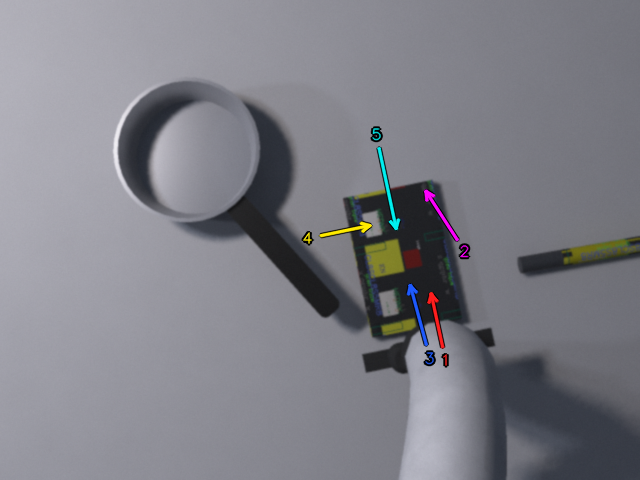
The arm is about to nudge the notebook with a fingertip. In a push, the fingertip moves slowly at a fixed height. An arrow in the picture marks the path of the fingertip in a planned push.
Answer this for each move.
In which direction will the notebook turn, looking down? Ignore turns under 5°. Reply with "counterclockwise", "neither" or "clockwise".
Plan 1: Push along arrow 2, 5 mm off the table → counterclockwise
